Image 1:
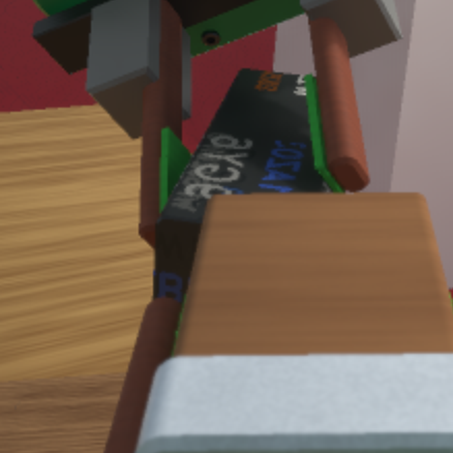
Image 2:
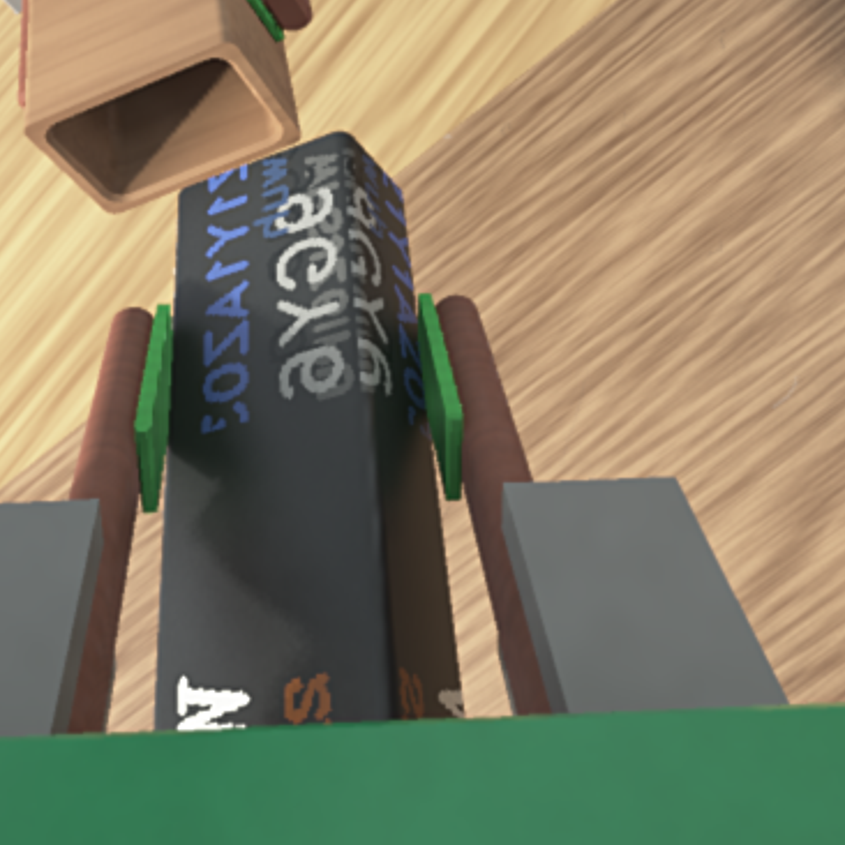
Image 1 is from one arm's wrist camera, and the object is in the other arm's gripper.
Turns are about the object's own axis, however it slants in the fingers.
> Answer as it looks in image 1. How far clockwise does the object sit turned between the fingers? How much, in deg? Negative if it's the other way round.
28.8

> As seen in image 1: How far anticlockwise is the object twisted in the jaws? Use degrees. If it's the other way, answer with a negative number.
-28.8

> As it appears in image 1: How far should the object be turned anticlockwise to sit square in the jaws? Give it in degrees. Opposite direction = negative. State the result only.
28.8

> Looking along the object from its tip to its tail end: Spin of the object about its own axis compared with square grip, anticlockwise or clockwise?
clockwise
